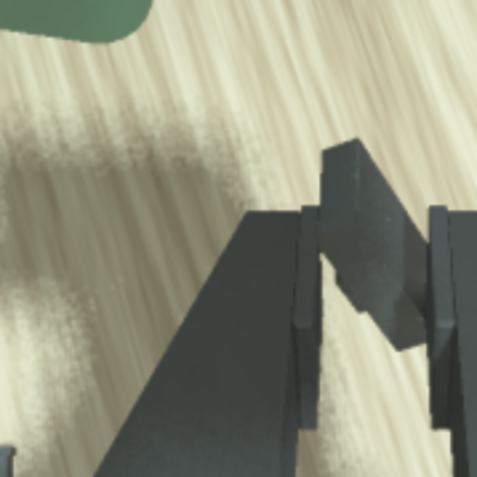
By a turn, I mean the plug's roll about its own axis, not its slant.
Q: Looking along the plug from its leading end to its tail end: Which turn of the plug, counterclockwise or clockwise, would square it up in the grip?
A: counterclockwise
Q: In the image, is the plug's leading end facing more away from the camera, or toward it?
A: away
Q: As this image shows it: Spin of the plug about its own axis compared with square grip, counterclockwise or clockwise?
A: counterclockwise
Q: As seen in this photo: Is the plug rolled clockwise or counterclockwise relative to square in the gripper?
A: counterclockwise
